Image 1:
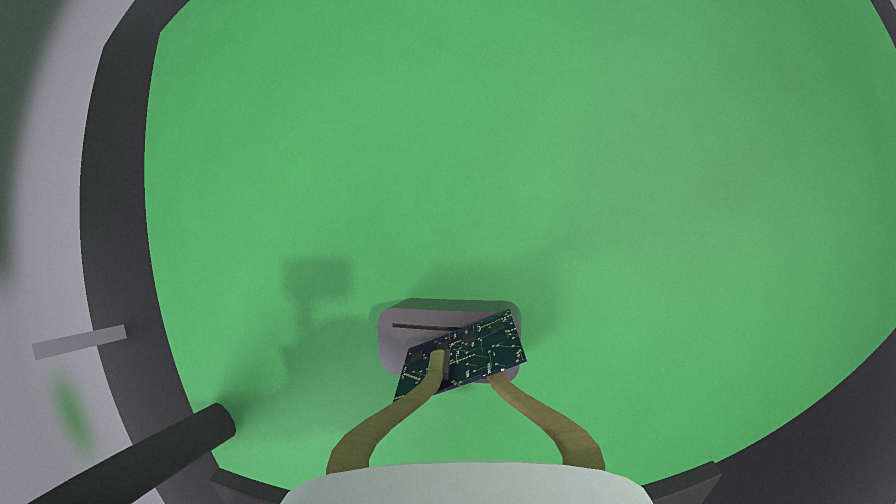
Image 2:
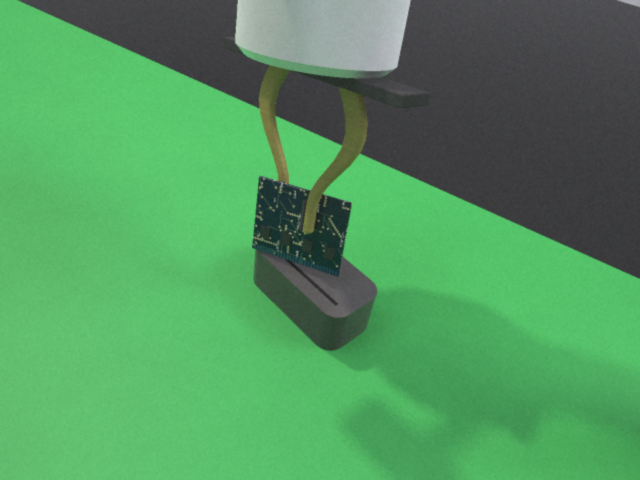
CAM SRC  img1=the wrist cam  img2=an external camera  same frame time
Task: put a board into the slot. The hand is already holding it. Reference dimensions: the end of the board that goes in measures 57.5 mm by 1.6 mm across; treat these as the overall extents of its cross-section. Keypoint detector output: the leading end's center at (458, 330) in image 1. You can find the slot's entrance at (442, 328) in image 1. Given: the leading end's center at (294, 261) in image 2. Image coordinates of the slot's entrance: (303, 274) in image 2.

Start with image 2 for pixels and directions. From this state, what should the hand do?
Swing the board's tail end 15° toward the camera, pivoting on its leading end. Twist it 23° clockwise, as seen from its tail end. Move the board 6.8 mm right and 6.0 mm toward the camera. Then slide it straight in.
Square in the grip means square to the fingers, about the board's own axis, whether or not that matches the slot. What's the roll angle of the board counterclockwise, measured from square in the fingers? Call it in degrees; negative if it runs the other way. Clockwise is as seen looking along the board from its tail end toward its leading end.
23
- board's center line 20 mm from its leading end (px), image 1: (457, 350)
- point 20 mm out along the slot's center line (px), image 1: (432, 339)
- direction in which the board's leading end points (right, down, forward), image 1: [0.04, -0.23, 0.97]
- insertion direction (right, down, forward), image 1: [0.23, -0.04, 0.97]
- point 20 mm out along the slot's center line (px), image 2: (307, 250)
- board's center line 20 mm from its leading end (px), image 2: (298, 232)
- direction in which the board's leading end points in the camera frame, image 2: [-0.14, 0.88, 0.45]
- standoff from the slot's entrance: 3.7 mm
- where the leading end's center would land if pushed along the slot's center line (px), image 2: (293, 266)
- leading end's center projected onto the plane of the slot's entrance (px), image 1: (459, 329)
